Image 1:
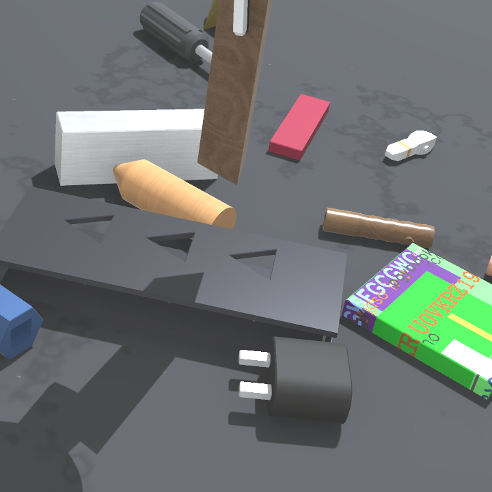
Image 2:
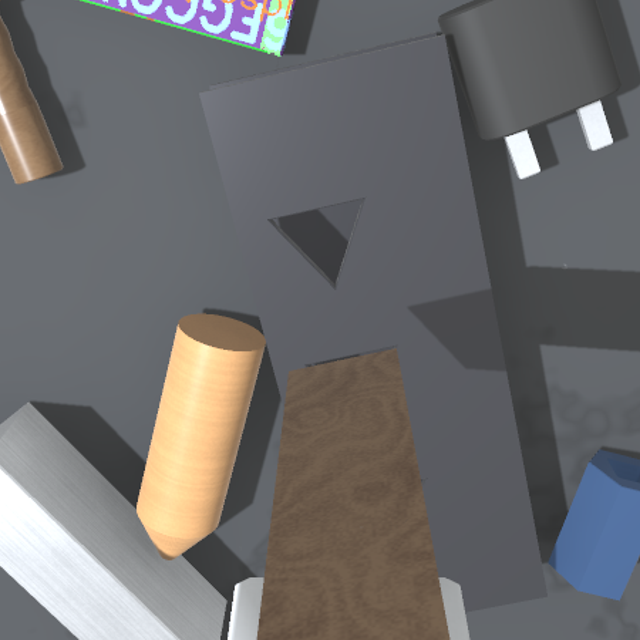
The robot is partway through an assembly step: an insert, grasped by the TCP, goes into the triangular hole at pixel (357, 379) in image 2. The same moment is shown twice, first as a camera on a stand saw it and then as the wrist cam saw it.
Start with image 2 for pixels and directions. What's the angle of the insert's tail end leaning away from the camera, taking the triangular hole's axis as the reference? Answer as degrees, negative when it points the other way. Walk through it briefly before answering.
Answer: Tip at [349, 388]
50 mm back along its center line: [354, 496]
If it were straight, that would be at [354, 496]
The difference has a component of 0.0 px farther from the camera
At about 4.73 px/mm, that's 0.0 / 4.73 = 0.0 mm
Its tail end leans asin(0.0 / 50) = 0° that way
Final answer: 0
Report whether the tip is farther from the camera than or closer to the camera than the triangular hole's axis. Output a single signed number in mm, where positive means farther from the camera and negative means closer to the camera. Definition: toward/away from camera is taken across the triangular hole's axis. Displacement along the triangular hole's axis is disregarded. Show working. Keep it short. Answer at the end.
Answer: Image 2: tip at [349, 388], triangular hole at [357, 379]
Image 1: tip at [226, 168], triangular hole at [175, 243]
Let g be the gap along the axis, d the offset away from image 2's camera, and s the offset to the right in image 2
s ≈ -2.2 mm
In image 2 it looks 1.9 mm out along the axis: 0.39 g + 0.92 d + 0.01 s = 1.9
In image 1 it looks 40.4 mm out along the axis: 0.8 g + 0.18 d - 0.57 s = 40.4
Solving: g = 53.6 mm, d = -20.6 mm
Final answer: -20.6
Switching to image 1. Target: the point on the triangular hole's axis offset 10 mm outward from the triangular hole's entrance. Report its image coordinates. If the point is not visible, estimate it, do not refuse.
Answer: [177, 228]
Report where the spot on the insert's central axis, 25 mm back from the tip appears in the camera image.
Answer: [233, 125]
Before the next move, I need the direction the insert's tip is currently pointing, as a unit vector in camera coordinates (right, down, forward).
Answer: [-0.15, 0.79, 0.59]
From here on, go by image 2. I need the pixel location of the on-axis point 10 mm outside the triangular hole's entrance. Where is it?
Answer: [358, 393]
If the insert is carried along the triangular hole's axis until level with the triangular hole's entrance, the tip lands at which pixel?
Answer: [346, 314]
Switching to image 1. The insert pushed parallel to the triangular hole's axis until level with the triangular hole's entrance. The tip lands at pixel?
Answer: [213, 253]
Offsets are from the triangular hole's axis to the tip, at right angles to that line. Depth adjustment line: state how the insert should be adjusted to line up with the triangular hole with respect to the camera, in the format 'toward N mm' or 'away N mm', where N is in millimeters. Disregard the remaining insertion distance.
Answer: away 3.7 mm
